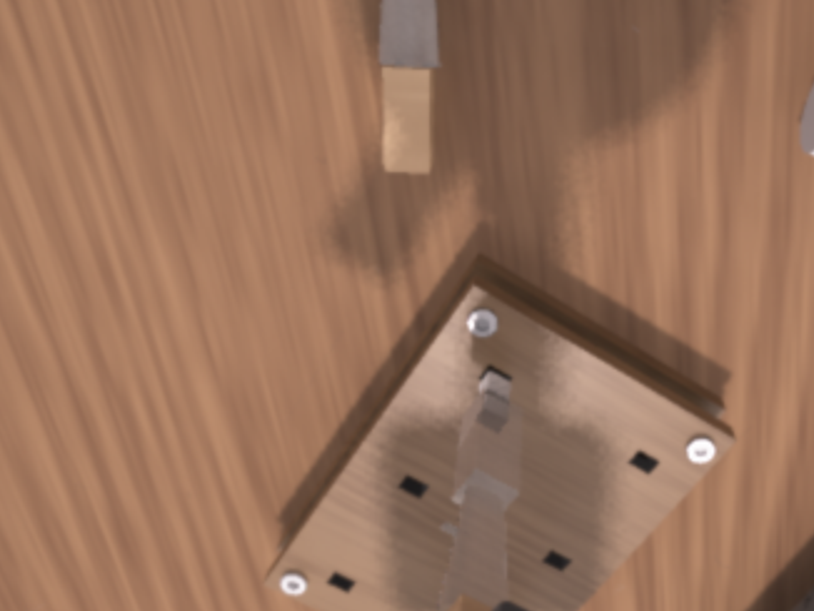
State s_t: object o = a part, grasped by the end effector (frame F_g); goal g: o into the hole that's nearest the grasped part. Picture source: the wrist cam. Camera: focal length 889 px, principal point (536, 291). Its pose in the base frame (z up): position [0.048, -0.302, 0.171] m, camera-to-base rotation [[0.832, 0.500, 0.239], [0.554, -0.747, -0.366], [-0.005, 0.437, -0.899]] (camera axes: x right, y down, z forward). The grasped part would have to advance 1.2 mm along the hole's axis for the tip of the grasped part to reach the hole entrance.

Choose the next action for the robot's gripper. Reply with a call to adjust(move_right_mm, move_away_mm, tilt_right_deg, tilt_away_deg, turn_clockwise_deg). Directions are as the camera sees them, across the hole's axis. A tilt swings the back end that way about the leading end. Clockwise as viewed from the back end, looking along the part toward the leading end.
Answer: adjust(0.0, 0.0, 0, 0, 0)
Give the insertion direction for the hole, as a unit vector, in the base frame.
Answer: [0.00, 0.00, -1.00]
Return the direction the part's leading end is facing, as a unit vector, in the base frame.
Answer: [0.00, 0.00, -1.00]
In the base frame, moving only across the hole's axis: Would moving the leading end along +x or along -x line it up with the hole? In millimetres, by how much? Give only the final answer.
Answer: 0.0 mm
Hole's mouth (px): (495, 378)
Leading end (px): (495, 381)
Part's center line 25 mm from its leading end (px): (488, 455)
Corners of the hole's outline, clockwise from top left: (489, 364), (513, 377), (501, 392), (478, 378)
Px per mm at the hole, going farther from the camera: 4.2
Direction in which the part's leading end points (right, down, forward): [0.00, -0.44, 0.90]
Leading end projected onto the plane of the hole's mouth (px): (495, 378)
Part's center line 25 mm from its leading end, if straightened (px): (488, 455)
